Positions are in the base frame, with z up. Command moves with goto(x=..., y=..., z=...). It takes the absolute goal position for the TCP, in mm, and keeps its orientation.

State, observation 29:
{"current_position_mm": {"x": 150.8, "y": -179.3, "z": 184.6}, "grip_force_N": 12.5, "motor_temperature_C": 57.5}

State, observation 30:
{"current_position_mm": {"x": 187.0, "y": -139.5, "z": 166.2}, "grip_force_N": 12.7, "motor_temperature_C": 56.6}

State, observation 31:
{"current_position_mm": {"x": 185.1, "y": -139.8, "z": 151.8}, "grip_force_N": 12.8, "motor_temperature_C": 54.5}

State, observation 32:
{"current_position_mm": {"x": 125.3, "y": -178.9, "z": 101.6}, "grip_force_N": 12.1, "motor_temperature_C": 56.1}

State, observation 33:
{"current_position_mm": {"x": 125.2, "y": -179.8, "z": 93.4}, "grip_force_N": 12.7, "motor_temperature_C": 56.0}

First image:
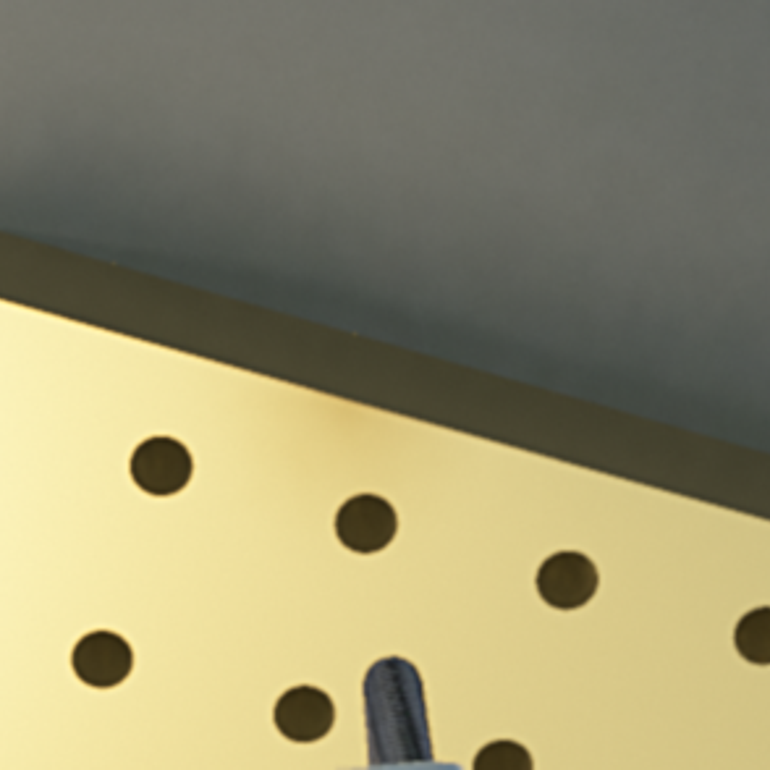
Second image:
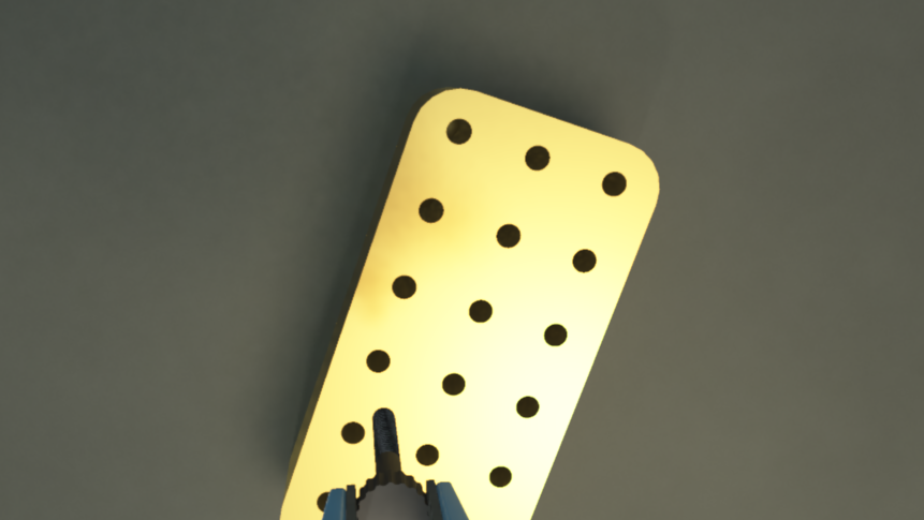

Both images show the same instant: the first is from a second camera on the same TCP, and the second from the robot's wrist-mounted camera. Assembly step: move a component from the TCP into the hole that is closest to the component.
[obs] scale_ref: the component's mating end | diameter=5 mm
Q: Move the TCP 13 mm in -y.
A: goto(x=125.2, y=-192.8, z=93.4)

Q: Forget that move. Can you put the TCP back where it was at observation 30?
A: goto(x=187.0, y=-139.5, z=166.2)
